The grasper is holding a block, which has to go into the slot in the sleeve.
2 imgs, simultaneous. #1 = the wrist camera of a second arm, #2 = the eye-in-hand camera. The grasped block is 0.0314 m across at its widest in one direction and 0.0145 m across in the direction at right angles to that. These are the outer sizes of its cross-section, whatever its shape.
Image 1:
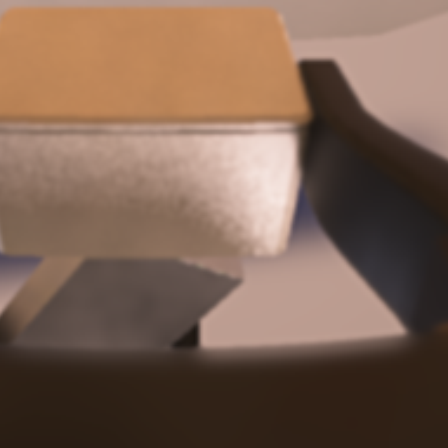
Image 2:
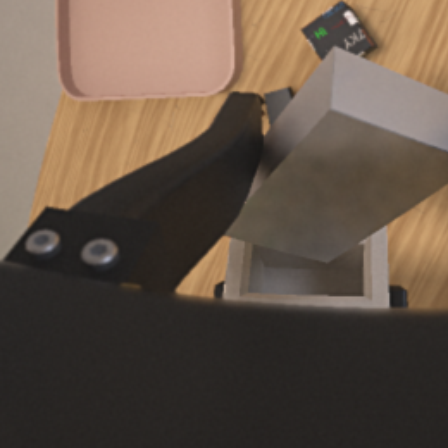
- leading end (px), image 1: [176, 230]
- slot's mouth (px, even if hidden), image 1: [141, 192]
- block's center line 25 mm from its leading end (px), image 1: [116, 294]
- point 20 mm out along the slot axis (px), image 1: [141, 263]
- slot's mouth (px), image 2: [306, 266]
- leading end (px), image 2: [276, 225]
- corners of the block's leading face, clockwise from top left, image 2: [225, 184], [329, 216], [327, 262], [217, 234]
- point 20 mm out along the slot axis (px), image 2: [300, 240]
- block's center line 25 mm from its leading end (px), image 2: [318, 187]
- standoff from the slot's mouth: 16.5 mm
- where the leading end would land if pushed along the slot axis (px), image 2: [283, 248]
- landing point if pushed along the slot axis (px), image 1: [179, 170]
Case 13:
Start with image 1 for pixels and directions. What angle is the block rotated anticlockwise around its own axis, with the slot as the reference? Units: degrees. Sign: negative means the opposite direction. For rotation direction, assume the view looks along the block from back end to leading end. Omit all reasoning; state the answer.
-1.4
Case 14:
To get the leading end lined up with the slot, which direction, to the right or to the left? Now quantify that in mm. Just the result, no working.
6.7 mm left
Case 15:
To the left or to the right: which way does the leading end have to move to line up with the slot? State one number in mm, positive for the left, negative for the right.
6.7
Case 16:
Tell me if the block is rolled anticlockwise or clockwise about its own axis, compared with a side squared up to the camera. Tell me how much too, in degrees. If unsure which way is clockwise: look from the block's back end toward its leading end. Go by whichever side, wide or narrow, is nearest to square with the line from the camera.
33.9 degrees clockwise
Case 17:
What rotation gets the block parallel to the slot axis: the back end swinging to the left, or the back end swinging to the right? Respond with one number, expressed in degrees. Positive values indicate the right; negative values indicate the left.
30.0
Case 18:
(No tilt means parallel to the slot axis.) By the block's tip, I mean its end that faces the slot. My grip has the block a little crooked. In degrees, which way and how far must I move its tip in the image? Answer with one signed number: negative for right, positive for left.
30.0°
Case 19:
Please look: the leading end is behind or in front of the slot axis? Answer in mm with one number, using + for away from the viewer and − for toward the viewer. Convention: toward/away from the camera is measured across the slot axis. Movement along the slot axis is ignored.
5.9
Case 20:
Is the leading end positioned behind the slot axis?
yes
